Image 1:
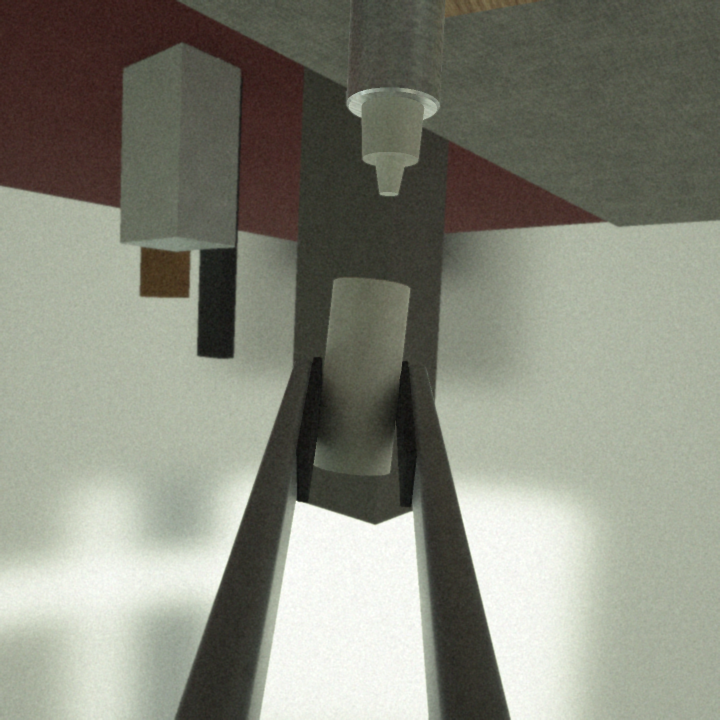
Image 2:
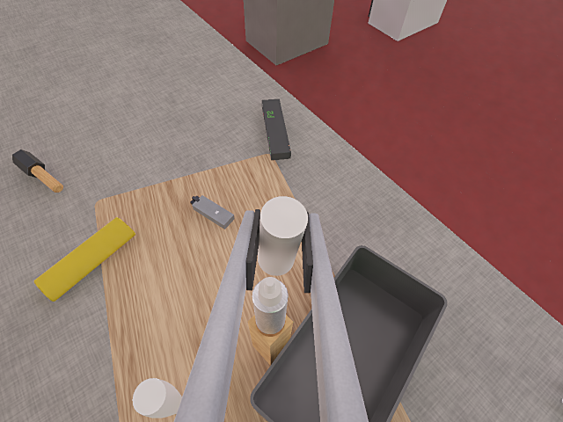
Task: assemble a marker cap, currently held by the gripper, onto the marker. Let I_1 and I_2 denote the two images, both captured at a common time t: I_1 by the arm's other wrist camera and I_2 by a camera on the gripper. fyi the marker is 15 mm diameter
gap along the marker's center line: 2.13 cm
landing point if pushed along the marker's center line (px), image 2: (275, 274)
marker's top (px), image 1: (388, 194)
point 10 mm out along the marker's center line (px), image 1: (386, 236)
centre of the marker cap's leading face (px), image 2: (276, 258)
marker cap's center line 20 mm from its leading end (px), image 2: (279, 242)
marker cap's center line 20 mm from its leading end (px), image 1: (363, 363)

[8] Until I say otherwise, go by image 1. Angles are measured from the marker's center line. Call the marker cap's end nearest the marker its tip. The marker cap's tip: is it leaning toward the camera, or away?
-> away

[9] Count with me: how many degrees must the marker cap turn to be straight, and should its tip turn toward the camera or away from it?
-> 4 degrees, toward the camera.
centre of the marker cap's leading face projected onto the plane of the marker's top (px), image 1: (376, 197)
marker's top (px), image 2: (270, 282)

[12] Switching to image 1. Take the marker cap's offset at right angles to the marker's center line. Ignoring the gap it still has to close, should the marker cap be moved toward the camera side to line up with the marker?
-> Yes
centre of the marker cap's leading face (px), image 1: (372, 284)
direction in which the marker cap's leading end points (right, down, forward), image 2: [-0.09, 0.49, 0.87]
